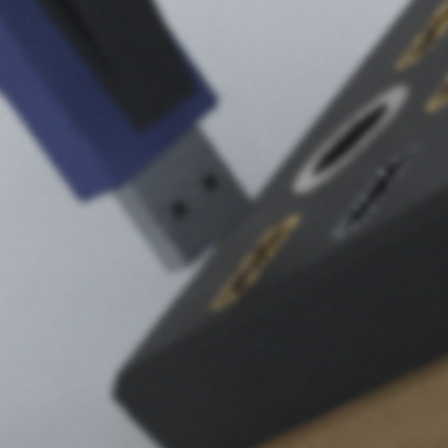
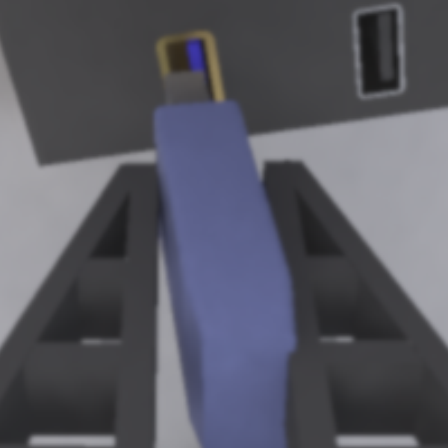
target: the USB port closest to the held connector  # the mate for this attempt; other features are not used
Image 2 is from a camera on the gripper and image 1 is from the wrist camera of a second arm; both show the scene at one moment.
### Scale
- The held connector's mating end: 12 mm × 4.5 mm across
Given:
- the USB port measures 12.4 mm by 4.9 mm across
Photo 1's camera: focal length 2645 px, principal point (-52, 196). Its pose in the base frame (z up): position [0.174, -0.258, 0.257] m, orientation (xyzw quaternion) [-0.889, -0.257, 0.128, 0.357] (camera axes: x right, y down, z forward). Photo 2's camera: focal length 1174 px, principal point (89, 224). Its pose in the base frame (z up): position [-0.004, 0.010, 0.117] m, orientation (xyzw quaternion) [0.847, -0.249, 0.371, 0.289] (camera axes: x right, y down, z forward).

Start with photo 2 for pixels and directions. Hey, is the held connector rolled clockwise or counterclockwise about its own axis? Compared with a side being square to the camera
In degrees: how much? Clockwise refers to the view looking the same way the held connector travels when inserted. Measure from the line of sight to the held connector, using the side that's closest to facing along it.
10 degrees clockwise
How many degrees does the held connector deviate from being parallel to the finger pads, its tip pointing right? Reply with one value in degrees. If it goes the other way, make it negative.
-6
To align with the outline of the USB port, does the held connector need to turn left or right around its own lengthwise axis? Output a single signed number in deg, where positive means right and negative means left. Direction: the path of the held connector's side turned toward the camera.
-8
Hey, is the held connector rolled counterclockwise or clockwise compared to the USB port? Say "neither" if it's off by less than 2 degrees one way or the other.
Clockwise
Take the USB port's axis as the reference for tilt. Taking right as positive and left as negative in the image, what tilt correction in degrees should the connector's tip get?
5°
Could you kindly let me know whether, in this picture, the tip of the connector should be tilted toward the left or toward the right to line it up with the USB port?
The tip should be tilted toward the right.
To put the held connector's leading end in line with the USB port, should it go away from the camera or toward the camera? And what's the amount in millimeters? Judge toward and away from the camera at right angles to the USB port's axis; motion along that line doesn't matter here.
1 mm toward
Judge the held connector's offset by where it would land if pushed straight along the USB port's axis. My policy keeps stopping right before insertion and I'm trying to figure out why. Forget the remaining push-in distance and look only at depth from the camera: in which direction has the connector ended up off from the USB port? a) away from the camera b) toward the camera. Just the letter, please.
a
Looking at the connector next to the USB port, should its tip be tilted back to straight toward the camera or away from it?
Its tip should be tilted back toward the camera.
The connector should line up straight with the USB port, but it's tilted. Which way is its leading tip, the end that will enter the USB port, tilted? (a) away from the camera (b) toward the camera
a
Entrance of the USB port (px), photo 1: (255, 263)
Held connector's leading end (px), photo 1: (213, 241)
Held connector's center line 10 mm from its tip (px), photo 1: (162, 168)
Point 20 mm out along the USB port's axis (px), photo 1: (130, 134)
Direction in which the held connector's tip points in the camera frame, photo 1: [0.58, 0.81, 0.11]
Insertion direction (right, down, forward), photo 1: [0.70, 0.71, 0.09]
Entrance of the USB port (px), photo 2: (192, 81)
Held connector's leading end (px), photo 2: (184, 114)
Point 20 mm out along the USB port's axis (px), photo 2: (199, 191)
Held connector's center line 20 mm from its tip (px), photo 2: (206, 211)
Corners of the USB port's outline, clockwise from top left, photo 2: (163, 43), (205, 36), (219, 117), (180, 123)
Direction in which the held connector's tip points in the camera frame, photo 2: [-0.05, -0.59, 0.81]
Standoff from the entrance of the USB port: 5 mm
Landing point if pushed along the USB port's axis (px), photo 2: (183, 89)
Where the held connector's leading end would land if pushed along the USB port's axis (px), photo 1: (244, 272)
